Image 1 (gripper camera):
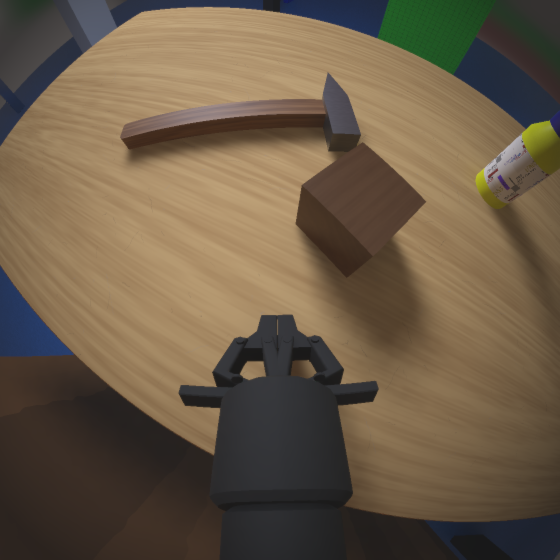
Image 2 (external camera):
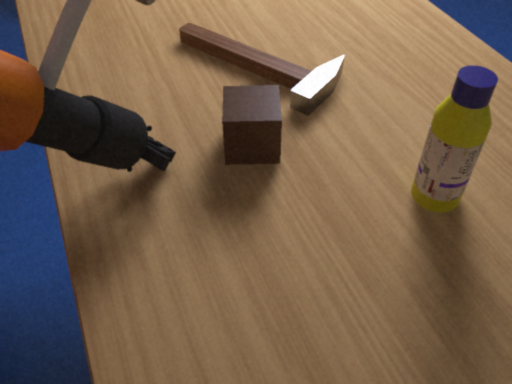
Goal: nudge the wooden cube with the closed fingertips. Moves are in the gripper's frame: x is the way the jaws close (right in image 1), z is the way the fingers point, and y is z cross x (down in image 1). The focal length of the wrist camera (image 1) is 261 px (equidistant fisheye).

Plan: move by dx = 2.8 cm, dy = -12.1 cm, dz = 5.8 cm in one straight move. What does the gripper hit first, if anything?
The wooden cube

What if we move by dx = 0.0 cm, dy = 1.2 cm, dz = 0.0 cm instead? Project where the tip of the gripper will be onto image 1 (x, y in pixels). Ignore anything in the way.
[277, 335]
